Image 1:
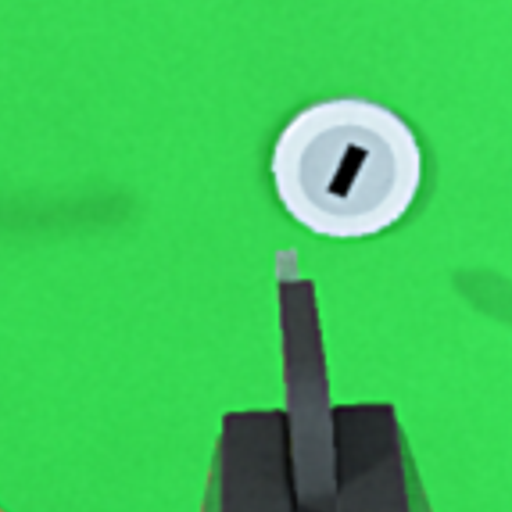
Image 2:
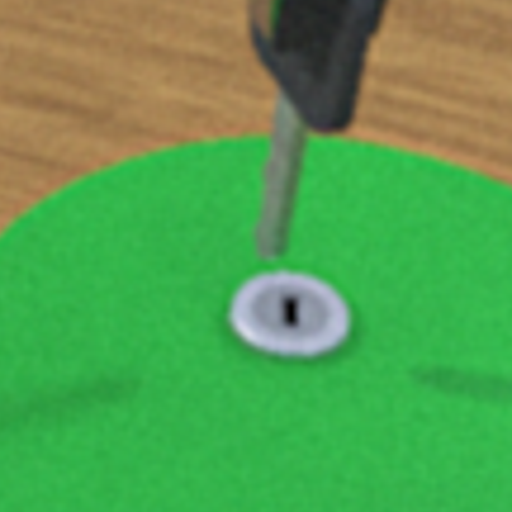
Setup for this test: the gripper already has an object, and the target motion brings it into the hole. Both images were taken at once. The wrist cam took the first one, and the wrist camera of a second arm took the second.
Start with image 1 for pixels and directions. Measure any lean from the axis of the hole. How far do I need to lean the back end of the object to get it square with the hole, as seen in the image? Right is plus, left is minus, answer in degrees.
-2°
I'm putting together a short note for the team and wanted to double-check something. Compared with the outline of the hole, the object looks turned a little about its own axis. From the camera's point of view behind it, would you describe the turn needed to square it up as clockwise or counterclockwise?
Clockwise
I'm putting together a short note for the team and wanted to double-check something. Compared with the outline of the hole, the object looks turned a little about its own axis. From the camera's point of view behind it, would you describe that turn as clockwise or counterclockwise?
Counterclockwise
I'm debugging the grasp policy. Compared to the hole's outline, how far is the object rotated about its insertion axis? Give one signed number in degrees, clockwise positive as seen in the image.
-27°
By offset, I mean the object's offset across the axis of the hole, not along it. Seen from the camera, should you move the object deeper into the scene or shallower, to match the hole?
Shallower
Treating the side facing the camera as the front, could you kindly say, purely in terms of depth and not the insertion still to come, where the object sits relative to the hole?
Behind it
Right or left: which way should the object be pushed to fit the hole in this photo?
It should be pushed to the right.
